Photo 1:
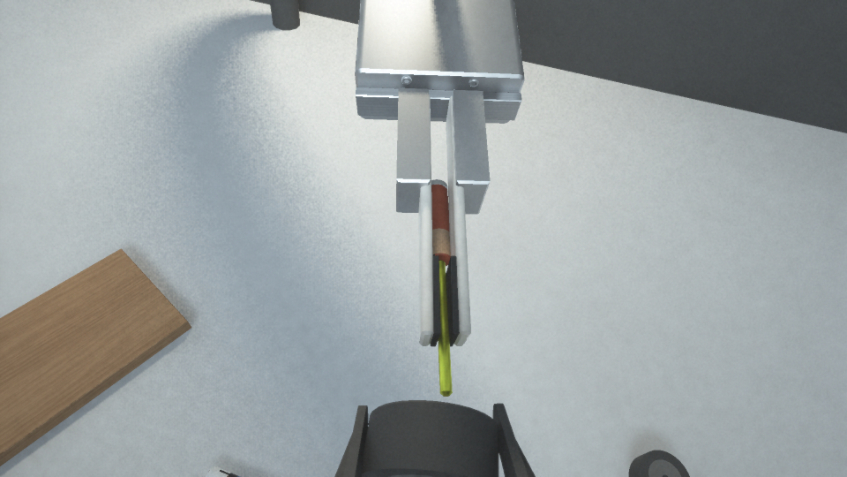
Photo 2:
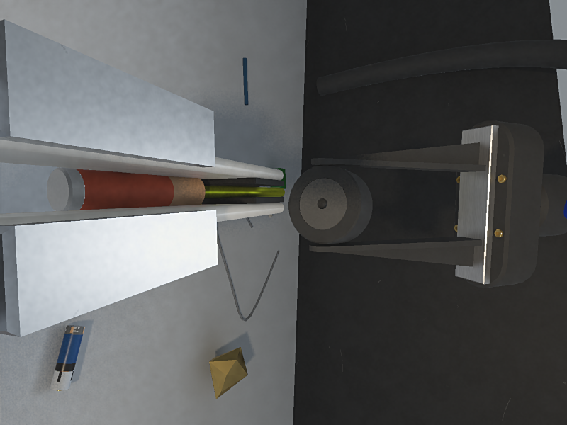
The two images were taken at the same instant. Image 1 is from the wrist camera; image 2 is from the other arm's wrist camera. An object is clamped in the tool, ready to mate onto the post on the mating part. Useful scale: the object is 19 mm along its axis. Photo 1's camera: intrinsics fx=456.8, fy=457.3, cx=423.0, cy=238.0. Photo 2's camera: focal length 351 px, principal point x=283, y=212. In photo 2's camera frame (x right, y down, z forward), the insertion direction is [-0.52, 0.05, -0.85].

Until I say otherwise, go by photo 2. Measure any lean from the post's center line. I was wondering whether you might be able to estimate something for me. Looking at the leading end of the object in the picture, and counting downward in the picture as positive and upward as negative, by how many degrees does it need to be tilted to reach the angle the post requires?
+6°

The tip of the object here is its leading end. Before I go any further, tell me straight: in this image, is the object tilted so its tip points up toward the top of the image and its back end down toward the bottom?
Yes

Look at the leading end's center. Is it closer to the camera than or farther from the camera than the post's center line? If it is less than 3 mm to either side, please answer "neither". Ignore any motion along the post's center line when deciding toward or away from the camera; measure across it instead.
Closer

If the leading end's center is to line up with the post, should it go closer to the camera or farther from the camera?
Farther
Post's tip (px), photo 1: x=446, y=395
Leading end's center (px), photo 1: x=433, y=421
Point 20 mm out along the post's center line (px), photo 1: x=448, y=451
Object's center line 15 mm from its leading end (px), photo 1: x=430, y=470
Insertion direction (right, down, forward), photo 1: [-0.02, -0.79, 0.61]
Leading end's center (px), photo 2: x=322, y=203
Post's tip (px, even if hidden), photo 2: x=282, y=192
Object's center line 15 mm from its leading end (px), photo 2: x=333, y=205
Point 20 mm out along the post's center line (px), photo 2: x=300, y=192
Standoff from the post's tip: 14.2 mm
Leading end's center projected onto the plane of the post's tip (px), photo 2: x=310, y=204
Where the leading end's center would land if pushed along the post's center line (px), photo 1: x=432, y=380
